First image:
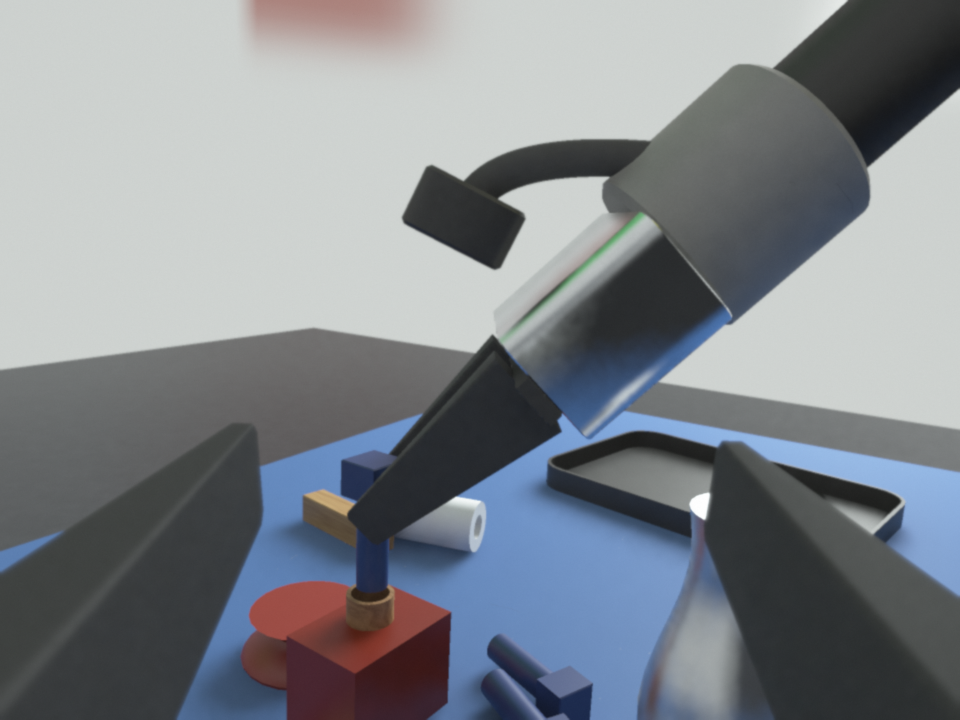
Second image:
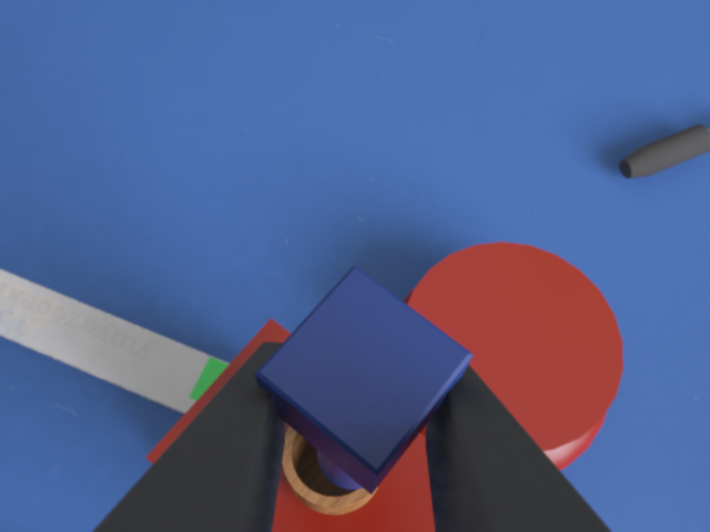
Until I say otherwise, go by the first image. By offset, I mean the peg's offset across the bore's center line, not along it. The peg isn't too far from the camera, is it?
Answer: Yes, it is.
